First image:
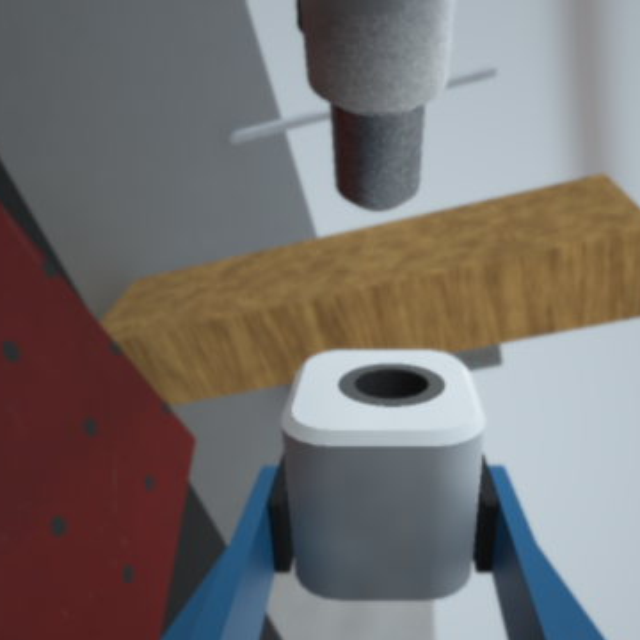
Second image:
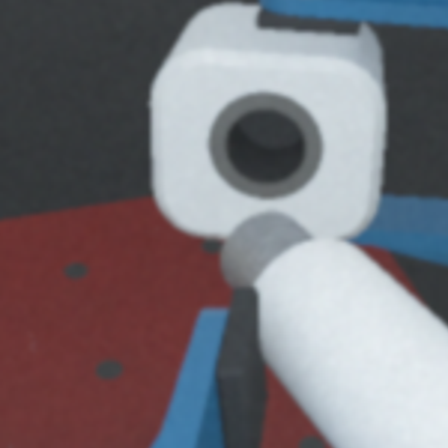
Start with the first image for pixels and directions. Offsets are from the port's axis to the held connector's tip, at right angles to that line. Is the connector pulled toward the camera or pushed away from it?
pulled
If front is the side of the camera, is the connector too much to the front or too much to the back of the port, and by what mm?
Too much to the front, 1.4 mm.
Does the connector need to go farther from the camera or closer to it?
Farther from the camera, by 1.4 mm.
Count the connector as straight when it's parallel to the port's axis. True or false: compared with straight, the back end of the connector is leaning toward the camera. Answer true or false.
true
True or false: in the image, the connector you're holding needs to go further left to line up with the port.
False
